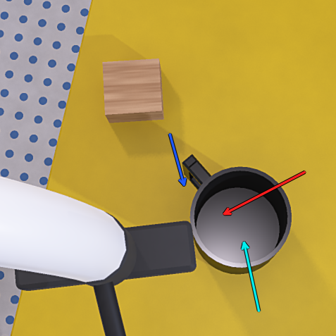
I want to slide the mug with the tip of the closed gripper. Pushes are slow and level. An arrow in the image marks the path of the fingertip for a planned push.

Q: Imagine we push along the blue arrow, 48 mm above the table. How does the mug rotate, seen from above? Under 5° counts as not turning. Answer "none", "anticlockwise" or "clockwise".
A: anticlockwise
